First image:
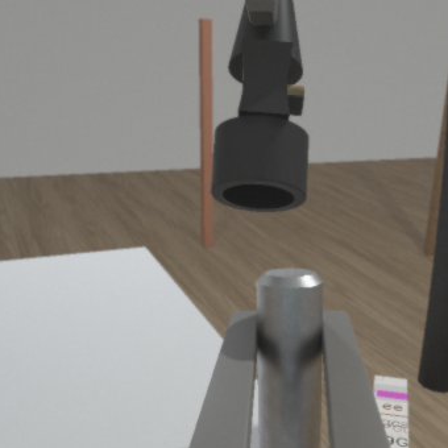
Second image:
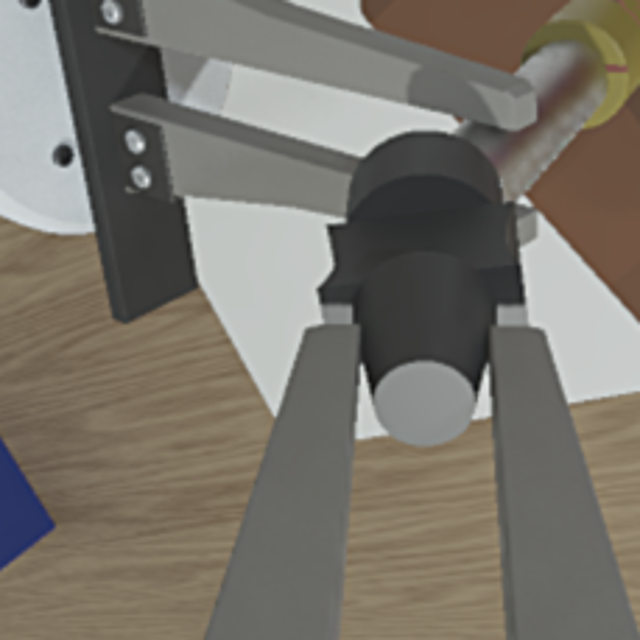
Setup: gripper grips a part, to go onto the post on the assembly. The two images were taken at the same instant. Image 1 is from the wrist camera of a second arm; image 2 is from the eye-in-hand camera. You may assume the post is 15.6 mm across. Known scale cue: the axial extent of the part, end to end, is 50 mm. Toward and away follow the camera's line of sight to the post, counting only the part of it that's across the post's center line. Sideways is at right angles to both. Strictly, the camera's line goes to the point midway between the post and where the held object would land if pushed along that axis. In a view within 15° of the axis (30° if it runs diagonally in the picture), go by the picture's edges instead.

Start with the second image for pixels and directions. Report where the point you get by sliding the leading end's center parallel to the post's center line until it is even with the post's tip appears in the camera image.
[469, 156]
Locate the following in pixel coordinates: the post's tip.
[454, 198]
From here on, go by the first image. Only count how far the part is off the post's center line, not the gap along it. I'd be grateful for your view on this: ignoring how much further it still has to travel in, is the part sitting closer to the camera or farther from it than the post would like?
farther
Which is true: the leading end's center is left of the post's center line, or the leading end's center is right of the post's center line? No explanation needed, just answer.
Left
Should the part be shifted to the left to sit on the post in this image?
No
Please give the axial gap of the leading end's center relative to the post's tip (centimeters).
1.71
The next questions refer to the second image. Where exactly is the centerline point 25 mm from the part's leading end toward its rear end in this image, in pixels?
[425, 289]
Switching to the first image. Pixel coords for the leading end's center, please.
[258, 197]
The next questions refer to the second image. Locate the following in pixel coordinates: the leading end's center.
[425, 200]
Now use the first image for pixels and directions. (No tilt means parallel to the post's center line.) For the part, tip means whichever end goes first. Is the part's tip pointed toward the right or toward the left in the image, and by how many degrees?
Toward the left, 3°
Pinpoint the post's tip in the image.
[289, 272]
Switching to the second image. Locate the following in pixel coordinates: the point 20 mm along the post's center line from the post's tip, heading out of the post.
[401, 252]
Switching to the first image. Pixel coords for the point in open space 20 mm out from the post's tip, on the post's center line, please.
[289, 184]
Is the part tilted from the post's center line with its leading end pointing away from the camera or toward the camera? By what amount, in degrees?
23° toward
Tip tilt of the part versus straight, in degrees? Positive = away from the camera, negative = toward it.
-23°
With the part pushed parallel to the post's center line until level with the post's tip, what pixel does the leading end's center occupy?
[259, 270]
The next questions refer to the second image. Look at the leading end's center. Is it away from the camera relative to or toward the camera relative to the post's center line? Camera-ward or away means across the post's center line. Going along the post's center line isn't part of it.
Toward
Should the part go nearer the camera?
No
